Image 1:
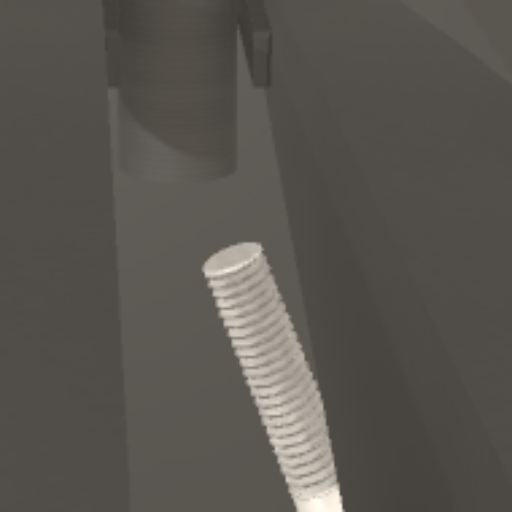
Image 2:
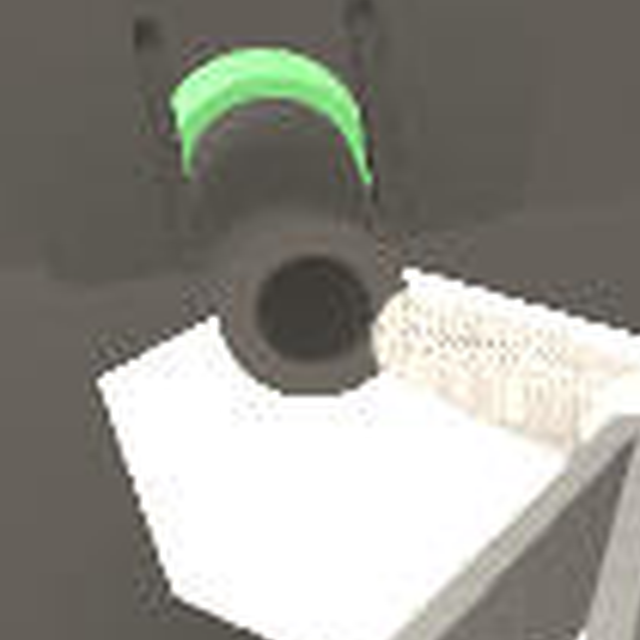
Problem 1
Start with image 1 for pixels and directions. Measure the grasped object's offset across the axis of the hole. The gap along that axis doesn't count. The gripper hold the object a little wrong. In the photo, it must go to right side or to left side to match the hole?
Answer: Left side
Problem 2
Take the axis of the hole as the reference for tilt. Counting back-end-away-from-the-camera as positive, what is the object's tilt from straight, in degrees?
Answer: -1.6 degrees
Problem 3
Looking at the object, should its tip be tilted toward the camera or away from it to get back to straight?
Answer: toward
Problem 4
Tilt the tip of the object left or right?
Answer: Right
